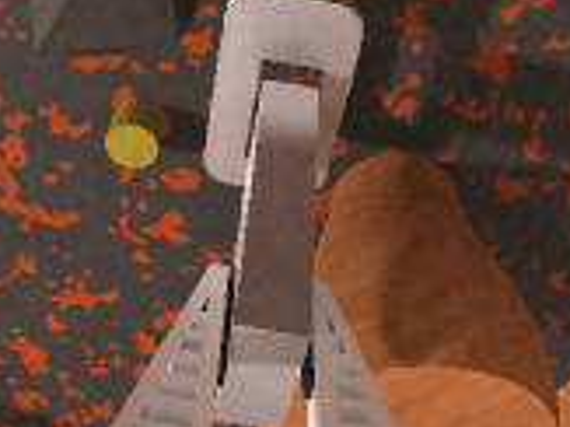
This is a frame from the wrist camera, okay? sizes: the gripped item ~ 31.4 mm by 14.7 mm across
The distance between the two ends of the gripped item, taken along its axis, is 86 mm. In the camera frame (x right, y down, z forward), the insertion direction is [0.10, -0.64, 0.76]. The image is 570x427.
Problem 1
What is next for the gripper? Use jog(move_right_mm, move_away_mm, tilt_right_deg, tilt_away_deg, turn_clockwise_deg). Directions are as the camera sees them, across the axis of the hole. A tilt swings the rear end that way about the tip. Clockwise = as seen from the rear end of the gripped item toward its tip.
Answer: jog(0.0, 0.5, 0, 0, 0)
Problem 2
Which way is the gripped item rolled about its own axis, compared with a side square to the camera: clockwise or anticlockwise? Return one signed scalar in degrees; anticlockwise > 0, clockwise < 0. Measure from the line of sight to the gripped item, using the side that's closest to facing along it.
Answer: -6
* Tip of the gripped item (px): (281, 132)
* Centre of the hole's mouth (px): (282, 114)
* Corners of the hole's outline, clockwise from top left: (261, 58), (324, 69), (301, 166), (244, 156)
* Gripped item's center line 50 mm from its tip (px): (270, 258)
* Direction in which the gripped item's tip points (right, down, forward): [0.10, -0.64, 0.76]
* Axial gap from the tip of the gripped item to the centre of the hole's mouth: 9.2 mm
